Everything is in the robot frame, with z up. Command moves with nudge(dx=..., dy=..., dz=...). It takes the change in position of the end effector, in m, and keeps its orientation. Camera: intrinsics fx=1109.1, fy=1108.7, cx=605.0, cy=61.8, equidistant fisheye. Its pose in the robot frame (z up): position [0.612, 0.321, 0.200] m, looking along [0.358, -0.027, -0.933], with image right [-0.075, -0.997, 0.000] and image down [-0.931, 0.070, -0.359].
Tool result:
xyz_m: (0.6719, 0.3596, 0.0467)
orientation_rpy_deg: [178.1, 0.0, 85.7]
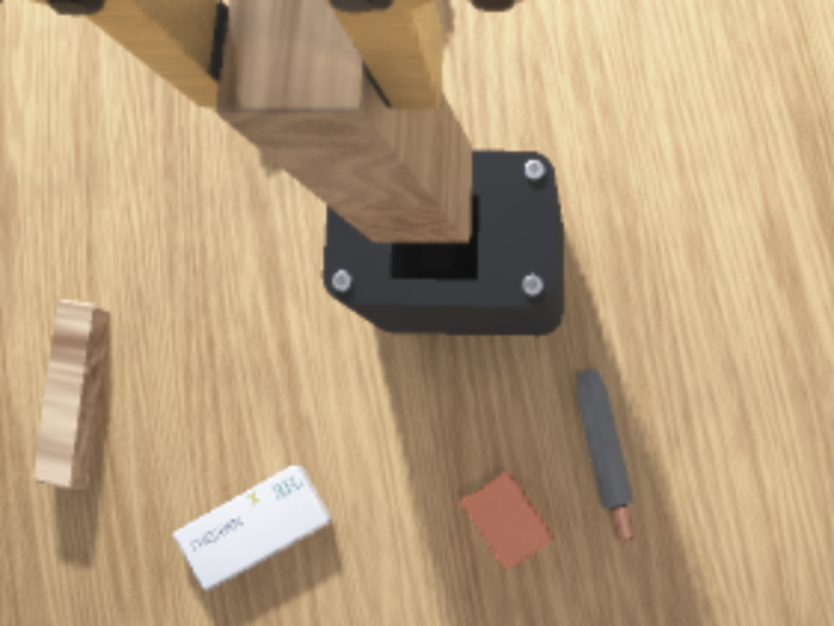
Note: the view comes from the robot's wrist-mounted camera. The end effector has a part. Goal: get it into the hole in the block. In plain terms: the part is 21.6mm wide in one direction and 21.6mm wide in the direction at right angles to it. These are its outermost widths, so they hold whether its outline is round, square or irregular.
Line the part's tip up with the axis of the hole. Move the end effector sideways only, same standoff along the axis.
nudge(dx=0.0002, dy=0.0039, dz=0.0000)

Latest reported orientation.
[178.1, 0.0, 85.7]
